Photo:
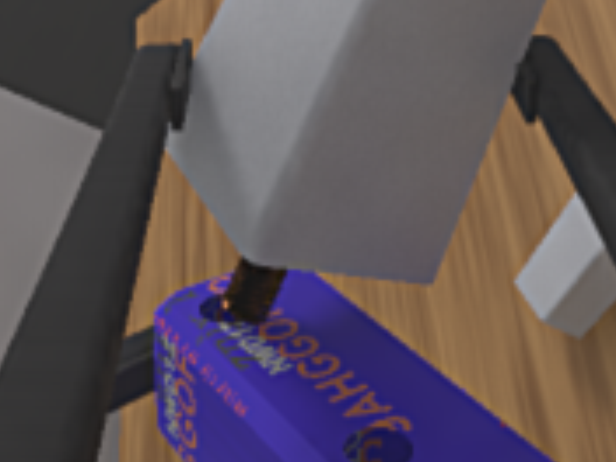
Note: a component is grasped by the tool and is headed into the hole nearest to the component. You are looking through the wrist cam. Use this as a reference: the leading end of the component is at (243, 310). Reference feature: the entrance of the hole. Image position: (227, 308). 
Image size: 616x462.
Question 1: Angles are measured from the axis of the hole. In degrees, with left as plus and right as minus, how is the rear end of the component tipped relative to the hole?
-25.0°
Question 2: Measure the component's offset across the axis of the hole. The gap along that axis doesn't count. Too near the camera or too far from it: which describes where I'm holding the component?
Too near the camera.
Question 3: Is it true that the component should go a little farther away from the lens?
Yes
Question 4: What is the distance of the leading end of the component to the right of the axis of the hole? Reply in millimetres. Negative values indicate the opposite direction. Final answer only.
+1.9
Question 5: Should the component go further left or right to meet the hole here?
left
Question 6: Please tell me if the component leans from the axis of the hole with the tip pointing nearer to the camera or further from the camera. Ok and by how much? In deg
Nearer, 0.7 degrees
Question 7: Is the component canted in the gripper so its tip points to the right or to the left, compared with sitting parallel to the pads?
Left
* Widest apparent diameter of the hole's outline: 57 px
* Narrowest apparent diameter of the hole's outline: 31 px
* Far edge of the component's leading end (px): (242, 297)
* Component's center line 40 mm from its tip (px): (381, 6)
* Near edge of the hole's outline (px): (228, 323)
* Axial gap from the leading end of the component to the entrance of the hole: 1.3 mm
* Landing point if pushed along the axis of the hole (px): (243, 320)
